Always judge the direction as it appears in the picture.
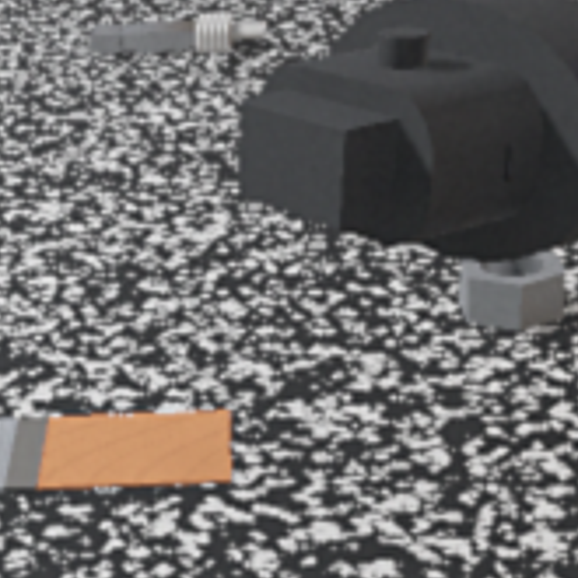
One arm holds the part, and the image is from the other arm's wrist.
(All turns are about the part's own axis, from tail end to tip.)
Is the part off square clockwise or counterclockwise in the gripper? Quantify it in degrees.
Clockwise, 18°
